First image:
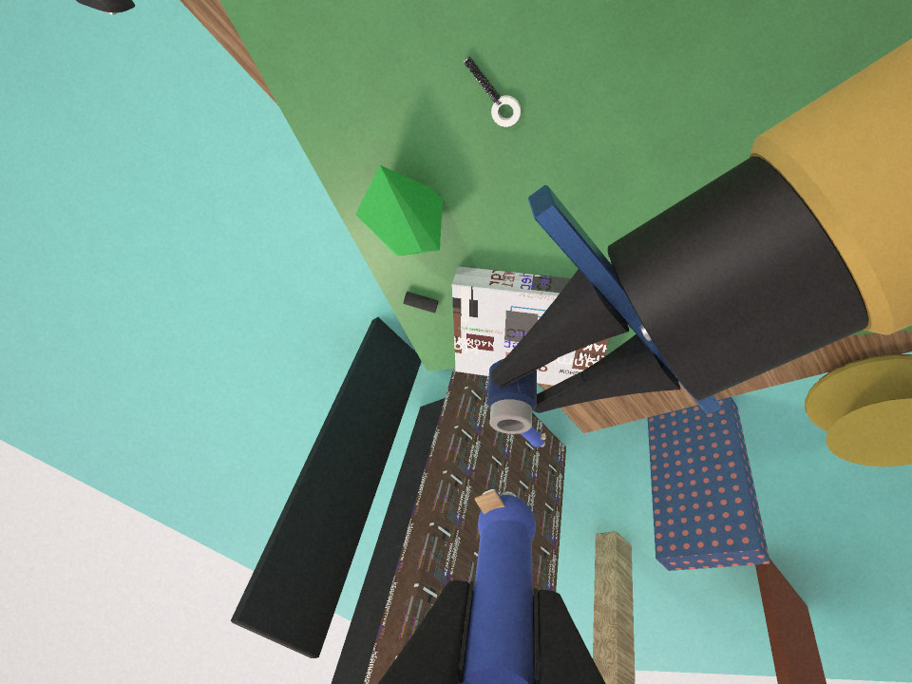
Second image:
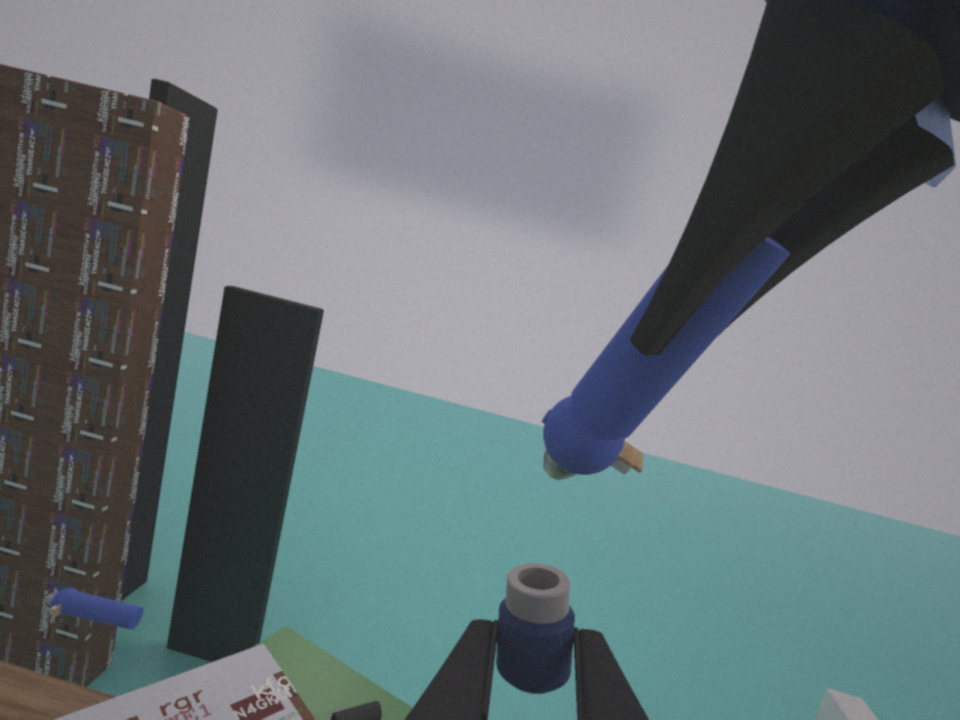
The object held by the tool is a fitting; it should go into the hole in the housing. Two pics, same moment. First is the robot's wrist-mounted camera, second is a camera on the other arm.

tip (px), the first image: (508, 499)
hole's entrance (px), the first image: (510, 425)
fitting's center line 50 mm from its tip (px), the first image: (500, 638)
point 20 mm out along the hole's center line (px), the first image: (508, 480)
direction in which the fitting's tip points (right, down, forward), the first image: [0.13, -0.35, 0.93]
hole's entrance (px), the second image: (538, 578)
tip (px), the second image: (553, 470)
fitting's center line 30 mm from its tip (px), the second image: (633, 372)
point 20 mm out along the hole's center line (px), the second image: (543, 496)
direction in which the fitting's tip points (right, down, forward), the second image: [-0.46, 0.75, 0.48]
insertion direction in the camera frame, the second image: [-0.04, 0.99, 0.13]
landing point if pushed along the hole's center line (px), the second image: (546, 582)
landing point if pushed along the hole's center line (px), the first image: (511, 422)
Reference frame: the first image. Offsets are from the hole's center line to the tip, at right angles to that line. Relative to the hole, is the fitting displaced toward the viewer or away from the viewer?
Toward the viewer
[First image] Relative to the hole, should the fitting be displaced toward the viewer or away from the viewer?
Away from the viewer
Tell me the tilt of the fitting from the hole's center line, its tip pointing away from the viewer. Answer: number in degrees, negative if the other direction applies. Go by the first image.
35.0
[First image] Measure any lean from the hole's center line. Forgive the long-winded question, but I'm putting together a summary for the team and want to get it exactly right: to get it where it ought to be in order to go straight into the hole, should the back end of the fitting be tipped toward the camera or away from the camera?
Away
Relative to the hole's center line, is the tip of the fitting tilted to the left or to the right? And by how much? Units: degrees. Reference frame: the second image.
left, 28.6 degrees
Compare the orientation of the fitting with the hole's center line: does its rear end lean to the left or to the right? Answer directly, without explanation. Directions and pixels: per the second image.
right
